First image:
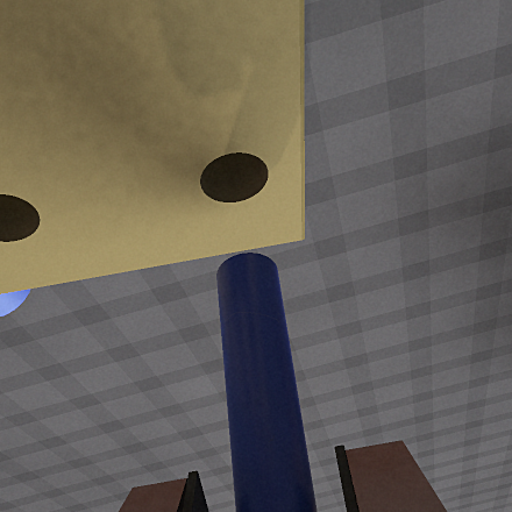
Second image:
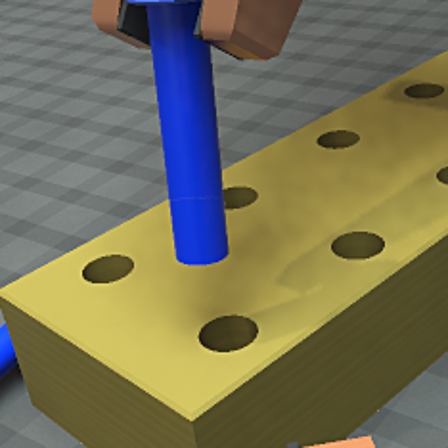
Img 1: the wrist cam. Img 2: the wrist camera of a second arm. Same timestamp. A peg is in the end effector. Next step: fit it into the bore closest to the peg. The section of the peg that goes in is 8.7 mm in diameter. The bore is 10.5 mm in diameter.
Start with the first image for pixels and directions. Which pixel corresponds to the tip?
[247, 274]
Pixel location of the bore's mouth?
[234, 178]
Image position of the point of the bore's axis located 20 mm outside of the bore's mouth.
[257, 283]
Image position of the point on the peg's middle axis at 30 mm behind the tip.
[270, 466]
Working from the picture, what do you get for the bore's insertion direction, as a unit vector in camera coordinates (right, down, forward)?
[-0.18, -0.82, 0.54]
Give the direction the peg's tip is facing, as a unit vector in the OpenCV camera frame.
[-0.10, -0.75, 0.65]
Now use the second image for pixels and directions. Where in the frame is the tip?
[202, 254]
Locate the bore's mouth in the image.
[228, 333]
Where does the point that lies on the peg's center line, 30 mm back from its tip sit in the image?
[183, 70]
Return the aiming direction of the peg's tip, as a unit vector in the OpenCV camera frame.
[0.07, 0.91, 0.41]
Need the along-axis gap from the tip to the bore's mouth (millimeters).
17 mm
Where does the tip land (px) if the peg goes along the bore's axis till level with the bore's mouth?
[216, 336]
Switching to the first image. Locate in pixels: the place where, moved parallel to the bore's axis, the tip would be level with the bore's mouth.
[228, 188]
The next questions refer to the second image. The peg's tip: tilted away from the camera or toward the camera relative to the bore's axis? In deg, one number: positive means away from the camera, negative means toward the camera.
-7.7
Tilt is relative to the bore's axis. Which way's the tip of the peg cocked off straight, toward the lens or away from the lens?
Toward
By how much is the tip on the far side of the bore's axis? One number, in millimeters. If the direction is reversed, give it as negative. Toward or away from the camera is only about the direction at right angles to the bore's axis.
0
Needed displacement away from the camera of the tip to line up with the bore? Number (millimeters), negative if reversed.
0
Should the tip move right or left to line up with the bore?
Right
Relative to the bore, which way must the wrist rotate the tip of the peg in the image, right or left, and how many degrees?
Right, 3.3 degrees
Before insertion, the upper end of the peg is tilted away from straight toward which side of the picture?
Right
